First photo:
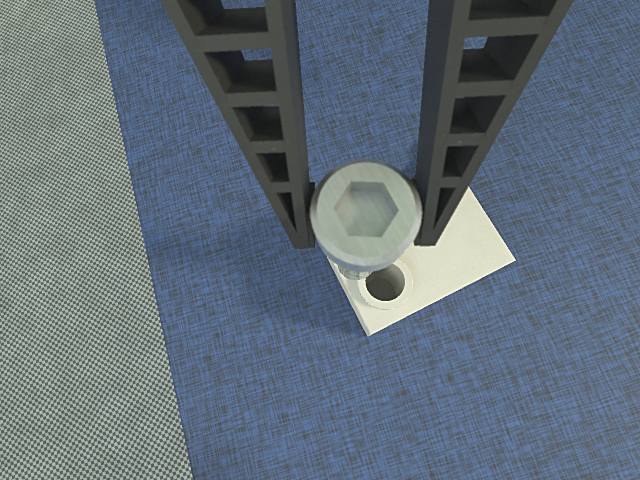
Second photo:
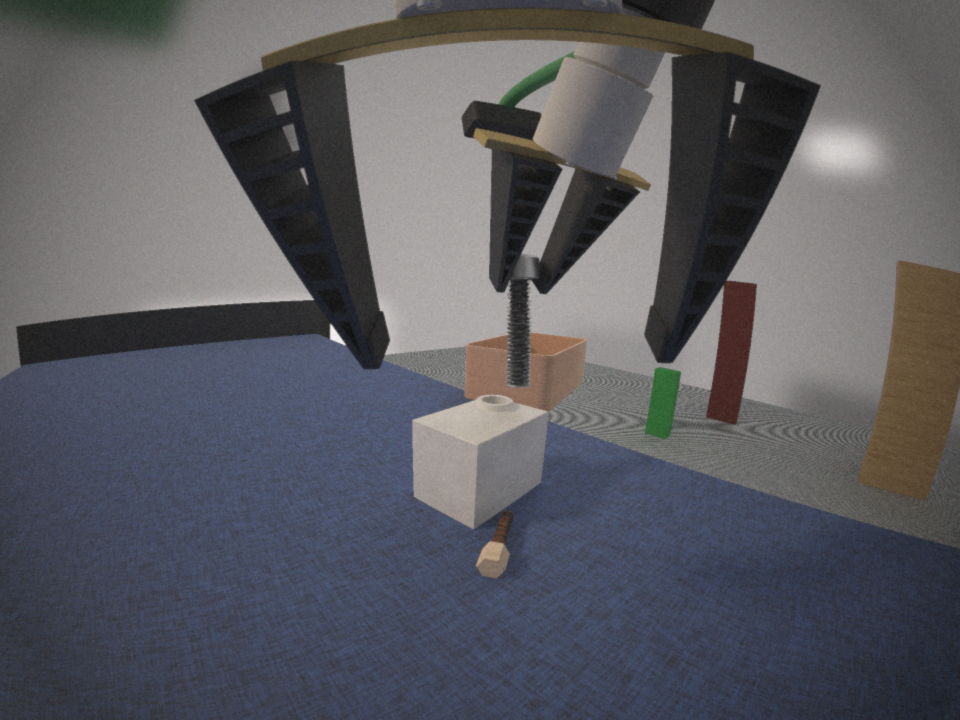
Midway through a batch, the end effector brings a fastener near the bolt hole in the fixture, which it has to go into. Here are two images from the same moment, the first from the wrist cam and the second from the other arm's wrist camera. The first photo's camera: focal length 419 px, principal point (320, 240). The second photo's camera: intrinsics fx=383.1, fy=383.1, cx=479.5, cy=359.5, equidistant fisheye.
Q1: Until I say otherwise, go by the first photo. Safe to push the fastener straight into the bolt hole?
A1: Not yet. Swing the fastener's upper end 2.6 degrees toward the top of the picture, pivoting on its tip. Shift the fastener 15.4 mm to the right and 8.5 mm toward the bottom of the picture. Then slide it straight in.
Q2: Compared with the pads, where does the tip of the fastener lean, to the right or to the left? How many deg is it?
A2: left, 1.1 degrees
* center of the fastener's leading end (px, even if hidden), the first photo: (355, 261)
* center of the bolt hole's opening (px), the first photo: (385, 281)
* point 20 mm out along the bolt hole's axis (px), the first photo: (387, 275)
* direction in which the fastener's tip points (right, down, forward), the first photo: [0.06, 0.19, 0.98]
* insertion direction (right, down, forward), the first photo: [0.09, 0.24, 0.97]
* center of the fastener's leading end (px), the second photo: (517, 385)
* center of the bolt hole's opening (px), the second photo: (494, 399)
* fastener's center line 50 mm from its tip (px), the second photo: (518, 321)
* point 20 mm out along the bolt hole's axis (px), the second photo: (496, 375)
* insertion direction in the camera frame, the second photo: [-0.05, 0.98, 0.20]
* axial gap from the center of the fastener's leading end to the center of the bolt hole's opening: 13.3 mm
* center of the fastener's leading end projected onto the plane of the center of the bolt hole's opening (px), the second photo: (516, 401)
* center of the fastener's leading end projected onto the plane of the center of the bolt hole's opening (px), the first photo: (355, 266)
